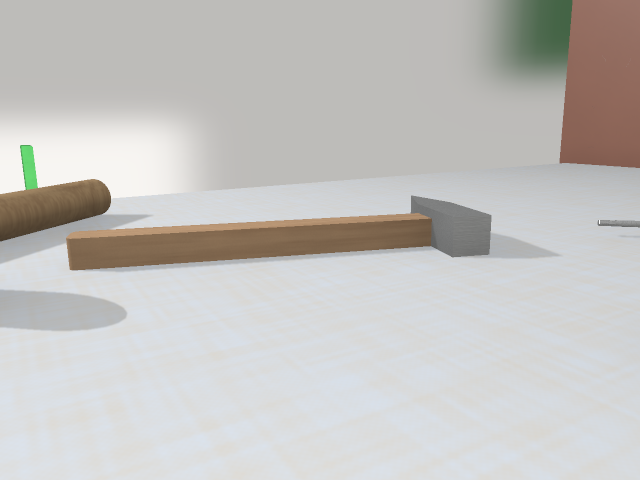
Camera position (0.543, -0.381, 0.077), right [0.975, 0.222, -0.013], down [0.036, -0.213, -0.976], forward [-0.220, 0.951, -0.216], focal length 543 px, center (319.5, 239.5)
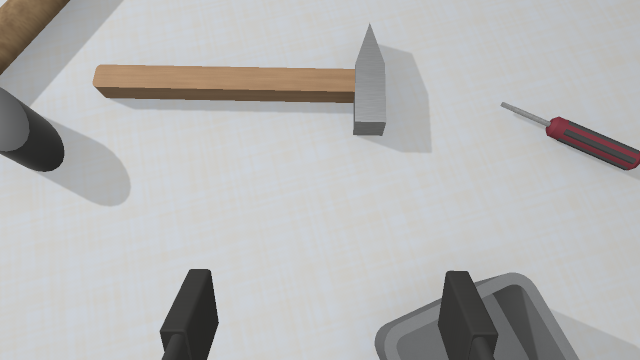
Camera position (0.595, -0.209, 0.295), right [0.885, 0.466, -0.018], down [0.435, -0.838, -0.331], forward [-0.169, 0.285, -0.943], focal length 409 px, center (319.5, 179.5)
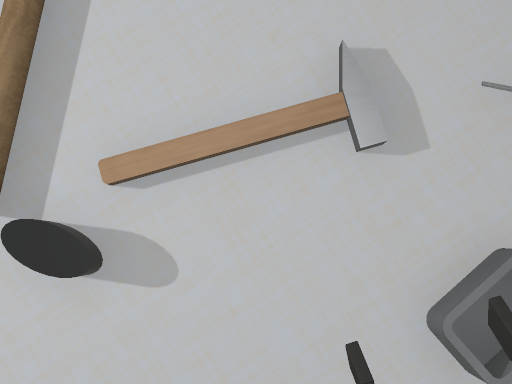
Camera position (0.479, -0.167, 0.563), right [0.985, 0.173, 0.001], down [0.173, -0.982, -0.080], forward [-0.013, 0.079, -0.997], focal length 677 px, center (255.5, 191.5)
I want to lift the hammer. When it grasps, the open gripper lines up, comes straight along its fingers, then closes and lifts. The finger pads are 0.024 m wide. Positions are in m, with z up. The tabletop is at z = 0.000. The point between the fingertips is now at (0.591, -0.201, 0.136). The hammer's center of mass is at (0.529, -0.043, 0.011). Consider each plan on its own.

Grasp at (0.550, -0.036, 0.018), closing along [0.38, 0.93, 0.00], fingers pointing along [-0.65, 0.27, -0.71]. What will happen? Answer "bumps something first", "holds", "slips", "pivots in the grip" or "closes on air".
holds

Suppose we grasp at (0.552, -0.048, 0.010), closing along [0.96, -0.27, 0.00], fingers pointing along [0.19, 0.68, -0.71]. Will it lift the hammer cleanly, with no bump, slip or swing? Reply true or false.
false

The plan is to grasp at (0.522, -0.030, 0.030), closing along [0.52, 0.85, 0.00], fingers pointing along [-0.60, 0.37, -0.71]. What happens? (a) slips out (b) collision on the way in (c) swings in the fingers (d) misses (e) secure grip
a

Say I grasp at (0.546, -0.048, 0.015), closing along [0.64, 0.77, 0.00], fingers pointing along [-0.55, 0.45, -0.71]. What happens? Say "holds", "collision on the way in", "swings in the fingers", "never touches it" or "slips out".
holds

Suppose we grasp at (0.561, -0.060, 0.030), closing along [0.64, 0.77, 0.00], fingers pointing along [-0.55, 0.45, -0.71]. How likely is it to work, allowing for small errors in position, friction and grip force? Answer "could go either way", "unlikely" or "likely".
unlikely

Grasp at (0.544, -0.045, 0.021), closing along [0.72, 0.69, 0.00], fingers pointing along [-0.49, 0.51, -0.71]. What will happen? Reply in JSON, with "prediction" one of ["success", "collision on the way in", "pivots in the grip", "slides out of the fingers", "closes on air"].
{"prediction": "success"}
